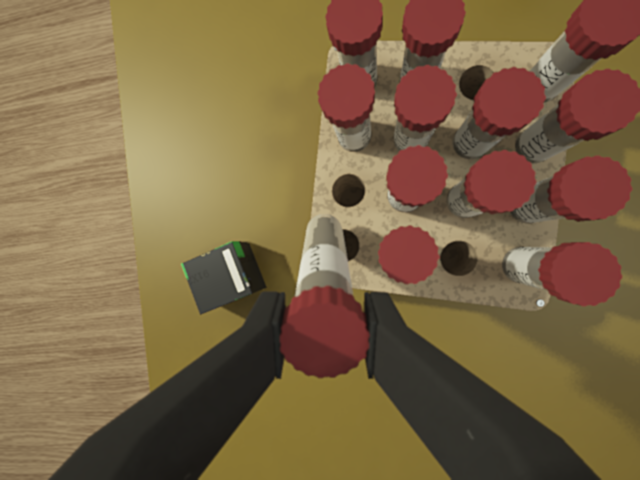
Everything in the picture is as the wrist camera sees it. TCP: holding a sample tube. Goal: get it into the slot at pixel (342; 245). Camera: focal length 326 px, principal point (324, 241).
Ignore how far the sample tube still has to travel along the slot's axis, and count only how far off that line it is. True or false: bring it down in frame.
True
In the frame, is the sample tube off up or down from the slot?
up
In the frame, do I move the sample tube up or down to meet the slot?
down
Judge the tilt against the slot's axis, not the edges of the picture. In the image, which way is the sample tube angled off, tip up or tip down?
Tip up
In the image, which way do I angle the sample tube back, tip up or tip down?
Tip down
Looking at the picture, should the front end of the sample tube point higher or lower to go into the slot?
lower
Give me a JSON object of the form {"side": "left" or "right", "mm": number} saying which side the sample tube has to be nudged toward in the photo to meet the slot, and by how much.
{"side": "right", "mm": 10}
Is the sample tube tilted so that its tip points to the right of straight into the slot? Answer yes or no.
no
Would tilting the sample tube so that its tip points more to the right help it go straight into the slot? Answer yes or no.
yes
